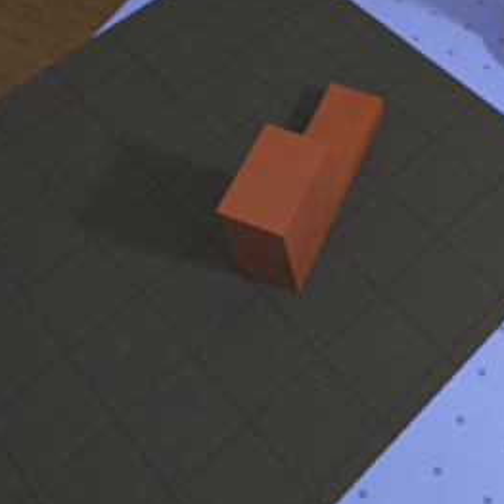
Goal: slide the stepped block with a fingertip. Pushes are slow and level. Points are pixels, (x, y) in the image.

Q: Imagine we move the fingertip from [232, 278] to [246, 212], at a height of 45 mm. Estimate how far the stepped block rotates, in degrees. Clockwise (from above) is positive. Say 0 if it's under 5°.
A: 8
